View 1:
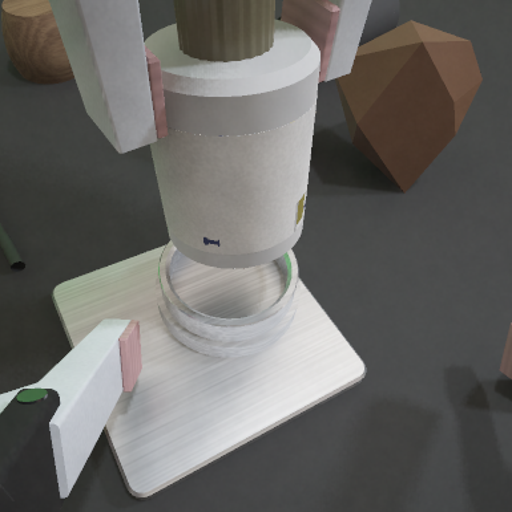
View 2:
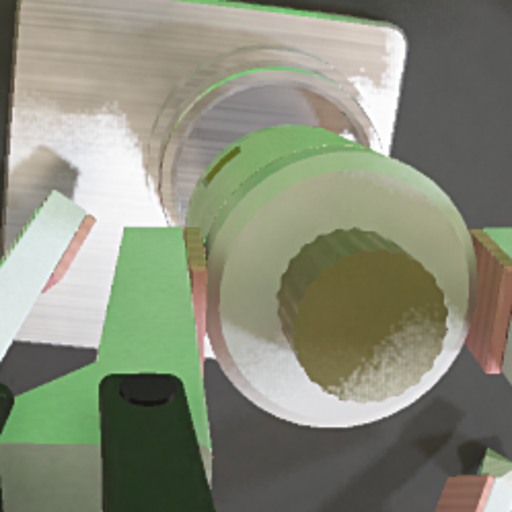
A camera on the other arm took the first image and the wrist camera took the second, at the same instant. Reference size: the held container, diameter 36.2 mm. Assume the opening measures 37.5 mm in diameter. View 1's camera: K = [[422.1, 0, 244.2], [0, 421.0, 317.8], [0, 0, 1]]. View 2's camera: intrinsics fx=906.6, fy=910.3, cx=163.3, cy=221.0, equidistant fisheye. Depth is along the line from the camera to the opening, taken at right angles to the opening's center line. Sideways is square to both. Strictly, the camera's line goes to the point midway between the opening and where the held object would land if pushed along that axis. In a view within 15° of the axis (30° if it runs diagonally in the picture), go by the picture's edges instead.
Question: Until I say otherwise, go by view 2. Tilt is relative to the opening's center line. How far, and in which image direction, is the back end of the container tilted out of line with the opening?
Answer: 4° to the right
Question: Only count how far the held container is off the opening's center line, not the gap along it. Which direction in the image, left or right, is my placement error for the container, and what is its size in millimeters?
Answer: Left, 1.3 mm
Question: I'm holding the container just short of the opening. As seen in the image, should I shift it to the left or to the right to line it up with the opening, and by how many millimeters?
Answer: To the right, 1.3 mm
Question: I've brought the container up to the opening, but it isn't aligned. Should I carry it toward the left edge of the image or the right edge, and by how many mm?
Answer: The right edge, 1.3 mm
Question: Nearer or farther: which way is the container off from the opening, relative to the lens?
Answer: Farther
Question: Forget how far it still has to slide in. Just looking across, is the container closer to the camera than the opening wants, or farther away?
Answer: farther away
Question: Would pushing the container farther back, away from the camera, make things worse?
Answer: Yes
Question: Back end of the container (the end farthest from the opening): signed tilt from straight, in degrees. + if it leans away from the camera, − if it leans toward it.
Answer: -7°
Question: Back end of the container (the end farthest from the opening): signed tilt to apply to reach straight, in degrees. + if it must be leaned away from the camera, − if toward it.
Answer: 7°
